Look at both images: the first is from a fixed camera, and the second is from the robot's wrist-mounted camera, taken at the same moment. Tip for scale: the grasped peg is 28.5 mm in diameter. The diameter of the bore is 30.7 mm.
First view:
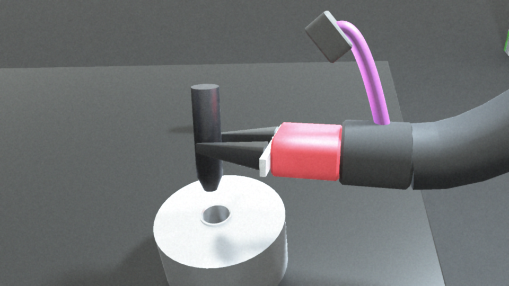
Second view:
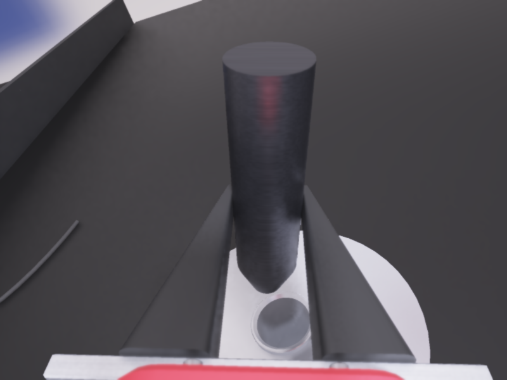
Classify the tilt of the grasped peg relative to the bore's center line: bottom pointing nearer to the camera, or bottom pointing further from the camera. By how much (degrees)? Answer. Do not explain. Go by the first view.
14° nearer

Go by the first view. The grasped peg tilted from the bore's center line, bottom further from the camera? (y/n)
no

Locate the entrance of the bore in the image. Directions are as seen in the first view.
x=215, y=213

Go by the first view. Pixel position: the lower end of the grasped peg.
x=210, y=189

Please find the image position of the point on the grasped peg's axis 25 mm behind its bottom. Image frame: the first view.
x=209, y=167

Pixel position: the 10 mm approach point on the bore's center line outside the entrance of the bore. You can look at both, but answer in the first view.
x=214, y=206

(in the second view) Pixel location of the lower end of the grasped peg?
x=266, y=280

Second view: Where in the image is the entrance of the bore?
x=282, y=319

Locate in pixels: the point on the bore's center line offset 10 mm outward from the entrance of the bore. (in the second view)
x=278, y=309

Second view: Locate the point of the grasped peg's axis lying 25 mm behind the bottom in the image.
x=267, y=248

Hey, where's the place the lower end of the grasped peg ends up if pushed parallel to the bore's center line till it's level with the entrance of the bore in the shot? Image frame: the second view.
x=282, y=317

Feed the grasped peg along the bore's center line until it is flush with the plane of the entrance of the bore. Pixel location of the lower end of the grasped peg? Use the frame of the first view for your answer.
x=214, y=212

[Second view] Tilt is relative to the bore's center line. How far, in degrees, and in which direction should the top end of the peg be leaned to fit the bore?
14° to the left

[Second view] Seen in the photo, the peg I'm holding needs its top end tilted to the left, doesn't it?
Yes
